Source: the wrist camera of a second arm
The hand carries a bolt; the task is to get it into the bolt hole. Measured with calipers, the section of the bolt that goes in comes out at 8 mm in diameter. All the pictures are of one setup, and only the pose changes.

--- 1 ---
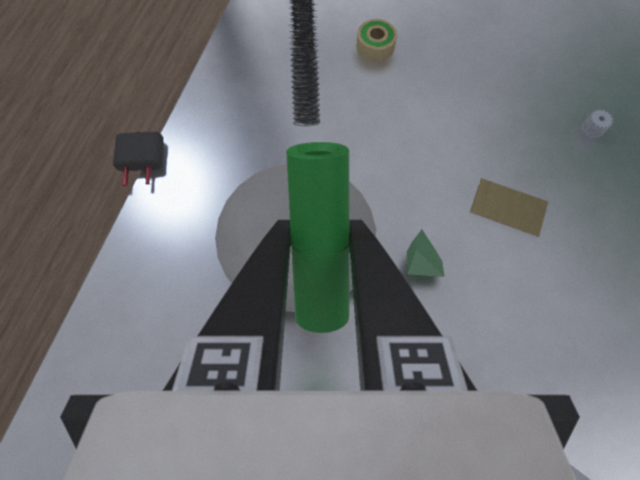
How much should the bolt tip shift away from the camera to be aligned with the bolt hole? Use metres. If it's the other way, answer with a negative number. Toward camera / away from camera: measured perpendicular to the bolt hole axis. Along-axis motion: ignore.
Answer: 0.0051
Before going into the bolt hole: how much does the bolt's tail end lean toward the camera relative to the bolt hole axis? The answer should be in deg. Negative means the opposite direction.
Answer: 0
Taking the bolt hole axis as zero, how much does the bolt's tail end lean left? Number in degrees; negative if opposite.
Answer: 0
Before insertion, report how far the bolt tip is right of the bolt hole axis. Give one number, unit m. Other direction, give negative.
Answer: -0.0029

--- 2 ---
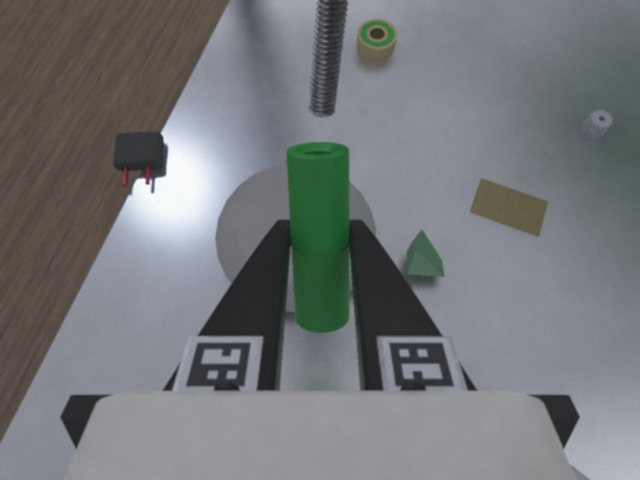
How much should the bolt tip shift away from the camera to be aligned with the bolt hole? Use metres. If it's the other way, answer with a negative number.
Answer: -0.0012
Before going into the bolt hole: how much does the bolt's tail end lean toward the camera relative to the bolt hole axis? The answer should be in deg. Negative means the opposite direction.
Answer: 19
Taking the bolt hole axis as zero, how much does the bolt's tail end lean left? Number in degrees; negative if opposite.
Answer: -6
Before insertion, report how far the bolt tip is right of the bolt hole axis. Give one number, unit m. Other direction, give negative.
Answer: 0.0014

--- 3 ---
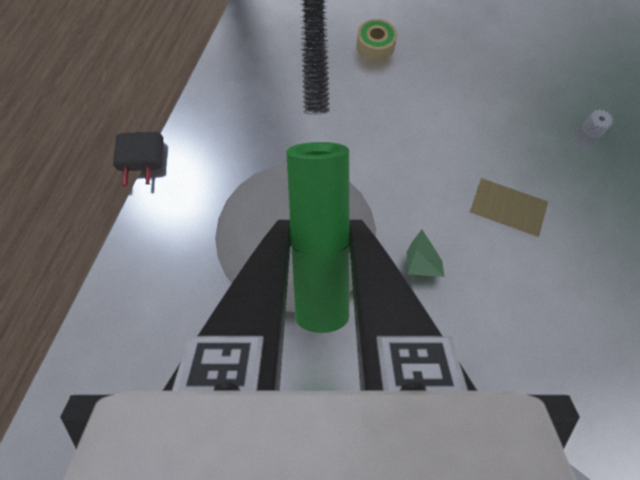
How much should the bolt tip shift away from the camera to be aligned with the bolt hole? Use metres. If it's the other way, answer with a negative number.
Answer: 0.0000
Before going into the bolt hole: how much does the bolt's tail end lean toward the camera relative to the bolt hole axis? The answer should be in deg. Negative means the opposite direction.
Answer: 0
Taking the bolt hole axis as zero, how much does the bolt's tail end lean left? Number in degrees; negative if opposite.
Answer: 0
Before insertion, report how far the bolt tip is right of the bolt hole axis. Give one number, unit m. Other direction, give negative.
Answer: 0.0000

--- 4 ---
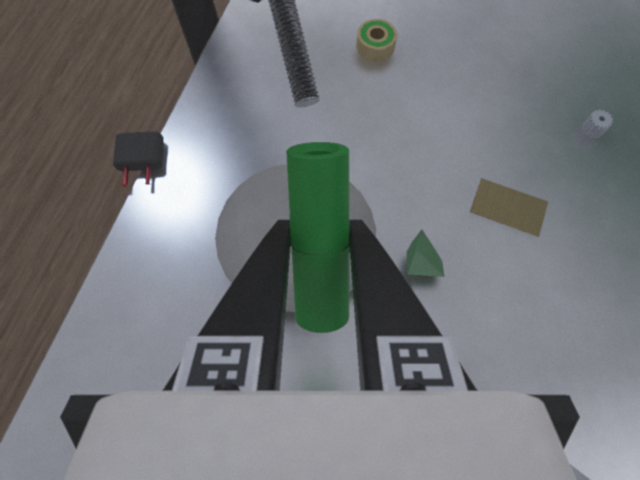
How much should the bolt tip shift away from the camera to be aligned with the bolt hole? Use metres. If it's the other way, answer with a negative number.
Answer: -0.0060
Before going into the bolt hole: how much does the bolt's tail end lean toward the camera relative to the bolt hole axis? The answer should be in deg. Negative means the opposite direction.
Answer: -25
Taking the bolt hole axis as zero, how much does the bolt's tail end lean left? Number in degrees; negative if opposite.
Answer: 12
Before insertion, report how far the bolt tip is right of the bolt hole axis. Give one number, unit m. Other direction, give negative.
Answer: -0.0025

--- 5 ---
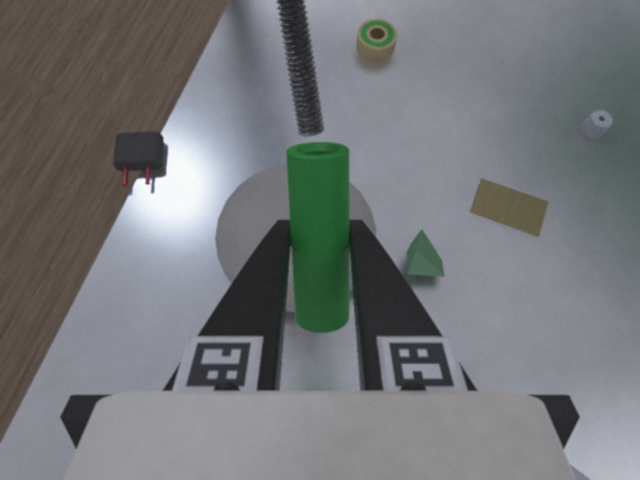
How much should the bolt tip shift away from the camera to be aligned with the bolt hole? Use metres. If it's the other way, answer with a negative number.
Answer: 0.0012
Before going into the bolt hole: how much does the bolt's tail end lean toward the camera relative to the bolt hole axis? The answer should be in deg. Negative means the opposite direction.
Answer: 5
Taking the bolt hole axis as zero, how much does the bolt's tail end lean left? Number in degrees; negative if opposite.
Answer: 7
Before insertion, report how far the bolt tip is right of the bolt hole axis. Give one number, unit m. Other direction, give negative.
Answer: -0.0017

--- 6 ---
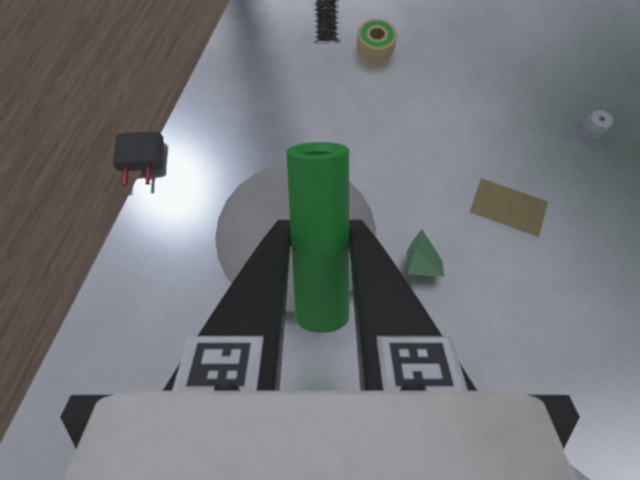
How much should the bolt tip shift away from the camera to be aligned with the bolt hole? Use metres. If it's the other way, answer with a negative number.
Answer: -0.0056
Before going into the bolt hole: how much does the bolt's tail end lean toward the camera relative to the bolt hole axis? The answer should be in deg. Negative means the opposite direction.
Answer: -1
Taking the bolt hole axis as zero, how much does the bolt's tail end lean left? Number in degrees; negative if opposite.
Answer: 0
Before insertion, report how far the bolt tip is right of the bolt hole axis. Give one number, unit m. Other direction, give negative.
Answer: 0.0034

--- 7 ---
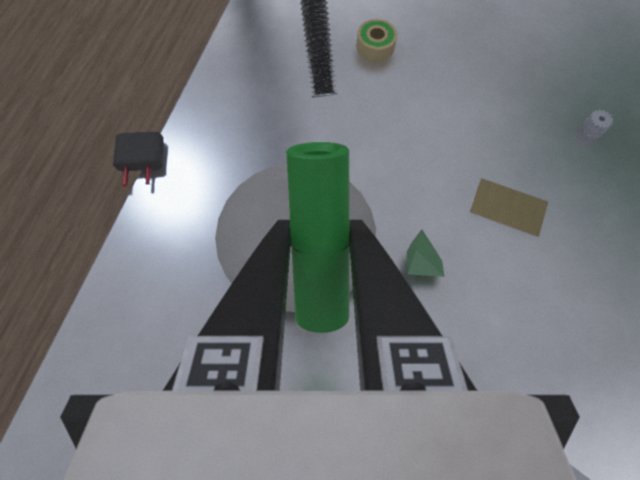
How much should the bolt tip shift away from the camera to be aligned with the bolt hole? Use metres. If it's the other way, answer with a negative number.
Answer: -0.0031
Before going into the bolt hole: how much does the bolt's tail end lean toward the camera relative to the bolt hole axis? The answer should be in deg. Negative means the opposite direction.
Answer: -9
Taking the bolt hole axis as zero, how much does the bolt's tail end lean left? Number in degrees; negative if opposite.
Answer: 6
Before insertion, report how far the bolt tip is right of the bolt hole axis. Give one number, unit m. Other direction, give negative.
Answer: 0.0024

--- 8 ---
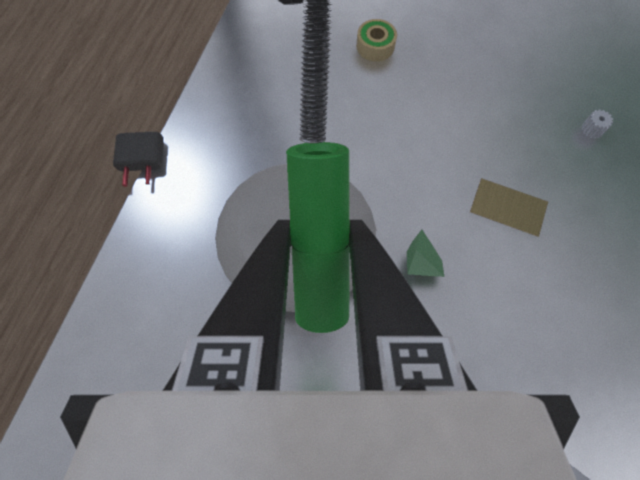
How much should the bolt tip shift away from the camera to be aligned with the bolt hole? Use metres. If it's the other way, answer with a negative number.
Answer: 0.0025
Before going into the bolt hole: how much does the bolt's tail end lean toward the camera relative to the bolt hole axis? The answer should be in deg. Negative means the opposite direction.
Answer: 3
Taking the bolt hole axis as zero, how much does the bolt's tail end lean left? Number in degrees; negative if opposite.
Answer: -4
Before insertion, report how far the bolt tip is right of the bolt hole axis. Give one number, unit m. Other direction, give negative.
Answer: -0.0014
